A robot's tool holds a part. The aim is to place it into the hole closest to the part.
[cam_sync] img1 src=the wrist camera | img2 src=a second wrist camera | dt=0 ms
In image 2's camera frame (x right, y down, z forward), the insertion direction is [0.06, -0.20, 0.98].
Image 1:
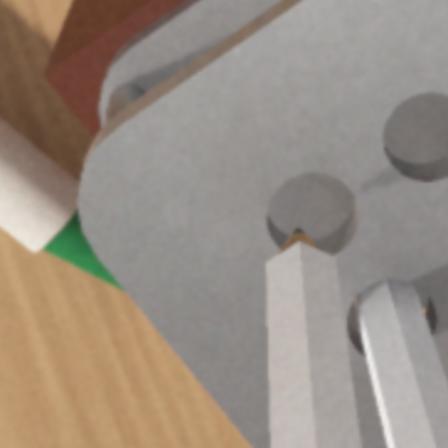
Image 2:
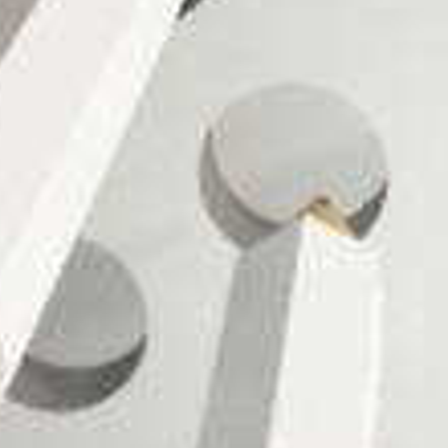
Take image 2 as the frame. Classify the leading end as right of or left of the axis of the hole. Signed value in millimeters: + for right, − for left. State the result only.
2

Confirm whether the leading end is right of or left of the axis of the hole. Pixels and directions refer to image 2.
Right
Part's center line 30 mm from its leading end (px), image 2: (291, 420)
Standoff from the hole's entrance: 5 mm

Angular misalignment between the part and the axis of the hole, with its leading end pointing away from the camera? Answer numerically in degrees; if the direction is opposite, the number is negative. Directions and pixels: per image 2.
0
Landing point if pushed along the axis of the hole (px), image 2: (328, 176)
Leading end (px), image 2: (322, 203)
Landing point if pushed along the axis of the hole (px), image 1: (295, 217)

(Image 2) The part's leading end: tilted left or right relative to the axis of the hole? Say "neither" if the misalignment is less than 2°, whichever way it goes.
neither

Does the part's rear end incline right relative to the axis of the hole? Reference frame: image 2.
Yes
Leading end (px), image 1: (298, 231)
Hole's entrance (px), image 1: (313, 217)
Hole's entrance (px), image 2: (293, 174)
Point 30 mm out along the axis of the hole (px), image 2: (237, 379)
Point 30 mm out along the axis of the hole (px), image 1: (334, 323)
